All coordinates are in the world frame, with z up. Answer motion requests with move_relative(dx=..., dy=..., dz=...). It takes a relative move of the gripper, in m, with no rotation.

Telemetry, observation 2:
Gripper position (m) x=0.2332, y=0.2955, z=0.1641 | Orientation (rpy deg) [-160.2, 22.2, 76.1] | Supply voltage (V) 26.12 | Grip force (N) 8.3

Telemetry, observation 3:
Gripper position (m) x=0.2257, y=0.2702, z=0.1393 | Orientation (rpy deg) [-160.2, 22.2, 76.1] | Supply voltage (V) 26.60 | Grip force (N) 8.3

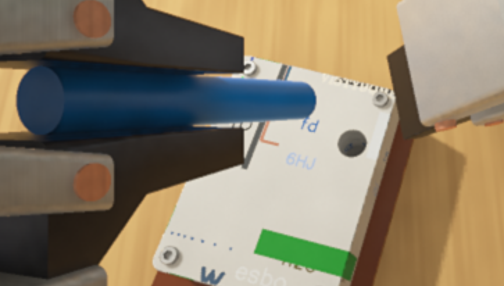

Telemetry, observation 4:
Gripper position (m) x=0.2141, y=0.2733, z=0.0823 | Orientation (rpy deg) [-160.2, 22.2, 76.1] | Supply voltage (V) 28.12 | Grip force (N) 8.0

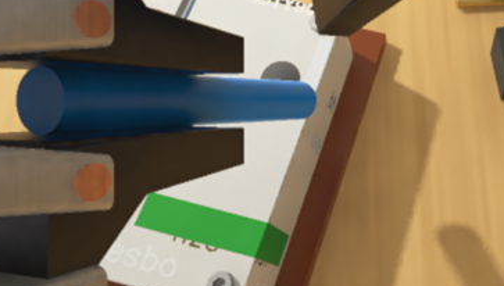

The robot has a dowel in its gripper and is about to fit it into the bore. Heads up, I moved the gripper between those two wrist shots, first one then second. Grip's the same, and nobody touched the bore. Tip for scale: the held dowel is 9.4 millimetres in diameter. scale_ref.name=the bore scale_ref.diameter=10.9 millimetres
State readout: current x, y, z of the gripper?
x=0.2141, y=0.2733, z=0.0823
